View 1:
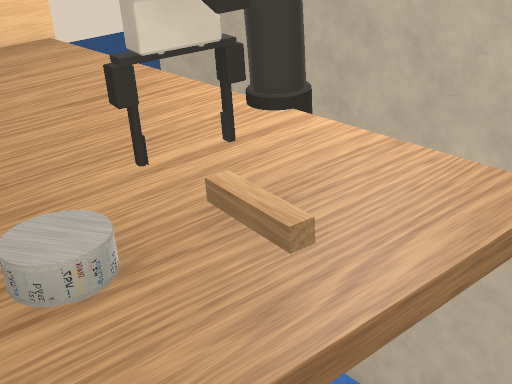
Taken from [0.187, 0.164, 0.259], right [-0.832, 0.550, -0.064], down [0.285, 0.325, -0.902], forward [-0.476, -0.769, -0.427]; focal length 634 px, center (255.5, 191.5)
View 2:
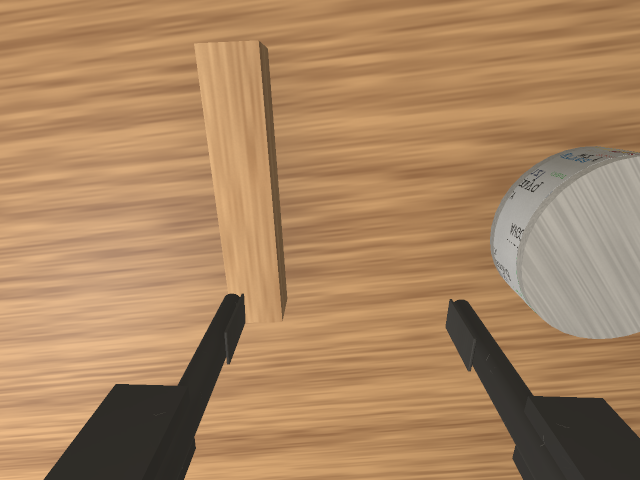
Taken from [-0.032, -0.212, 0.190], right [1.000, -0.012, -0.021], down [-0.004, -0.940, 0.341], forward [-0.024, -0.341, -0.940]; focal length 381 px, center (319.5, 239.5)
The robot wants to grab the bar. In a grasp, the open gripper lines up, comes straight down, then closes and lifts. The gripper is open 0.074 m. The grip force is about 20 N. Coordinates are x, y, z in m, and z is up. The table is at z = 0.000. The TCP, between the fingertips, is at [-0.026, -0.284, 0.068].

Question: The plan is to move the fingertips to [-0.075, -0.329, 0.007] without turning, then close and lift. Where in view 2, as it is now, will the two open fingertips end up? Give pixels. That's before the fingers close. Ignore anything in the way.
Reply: [187, 323] and [319, 327]

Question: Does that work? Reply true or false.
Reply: false
